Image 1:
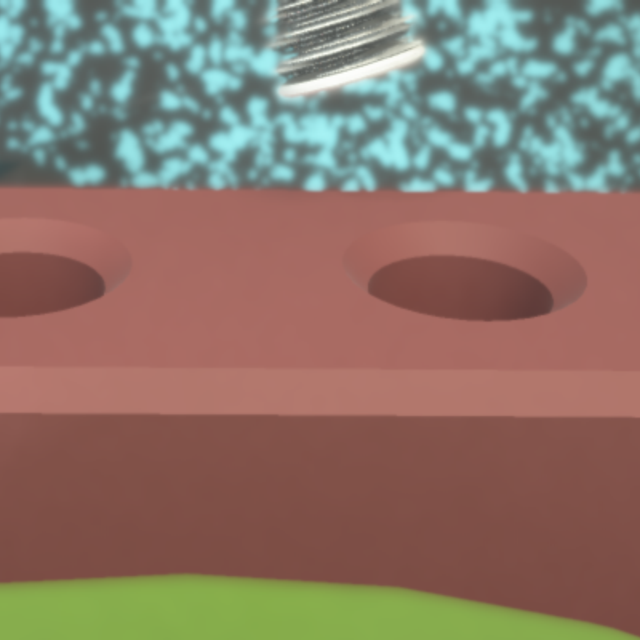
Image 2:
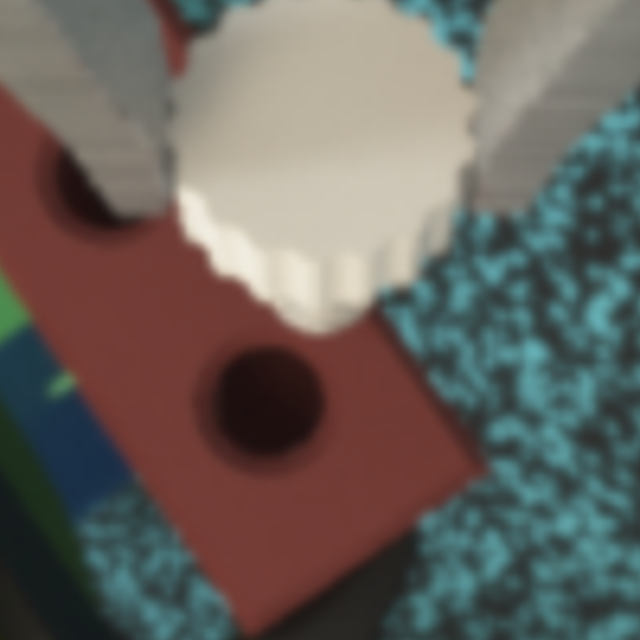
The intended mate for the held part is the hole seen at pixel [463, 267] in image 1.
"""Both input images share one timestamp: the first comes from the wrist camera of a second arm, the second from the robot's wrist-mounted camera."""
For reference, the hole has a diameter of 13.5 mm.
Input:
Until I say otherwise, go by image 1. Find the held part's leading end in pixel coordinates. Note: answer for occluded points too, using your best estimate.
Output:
(352, 77)
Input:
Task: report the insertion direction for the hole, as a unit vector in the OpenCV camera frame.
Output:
[-0.01, 0.83, 0.56]
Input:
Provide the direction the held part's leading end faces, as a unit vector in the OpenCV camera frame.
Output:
[0.28, 0.89, 0.35]
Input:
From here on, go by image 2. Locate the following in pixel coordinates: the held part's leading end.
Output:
(321, 284)
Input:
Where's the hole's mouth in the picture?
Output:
(268, 402)
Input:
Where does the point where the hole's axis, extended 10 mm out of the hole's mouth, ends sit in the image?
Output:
(264, 405)
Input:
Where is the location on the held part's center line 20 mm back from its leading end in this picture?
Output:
(321, 208)
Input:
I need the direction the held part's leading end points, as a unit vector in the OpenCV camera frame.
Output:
[0.00, 0.38, 0.93]
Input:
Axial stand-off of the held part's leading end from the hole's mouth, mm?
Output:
10 mm
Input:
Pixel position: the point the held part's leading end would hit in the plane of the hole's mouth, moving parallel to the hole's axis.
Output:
(322, 287)
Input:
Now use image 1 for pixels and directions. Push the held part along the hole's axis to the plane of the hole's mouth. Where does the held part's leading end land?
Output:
(342, 201)
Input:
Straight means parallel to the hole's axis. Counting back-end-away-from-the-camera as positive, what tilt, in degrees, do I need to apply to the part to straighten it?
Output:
-9 degrees
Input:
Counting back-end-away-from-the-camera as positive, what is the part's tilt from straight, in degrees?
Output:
9 degrees
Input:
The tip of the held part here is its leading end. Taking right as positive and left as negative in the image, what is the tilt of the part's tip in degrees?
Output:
19°
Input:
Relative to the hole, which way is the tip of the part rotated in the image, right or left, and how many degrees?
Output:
Right, 19 degrees
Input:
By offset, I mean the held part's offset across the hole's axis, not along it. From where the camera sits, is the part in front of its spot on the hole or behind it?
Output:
behind
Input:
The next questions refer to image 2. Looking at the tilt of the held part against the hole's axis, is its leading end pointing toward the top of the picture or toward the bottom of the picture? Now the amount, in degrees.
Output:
down, 21 degrees
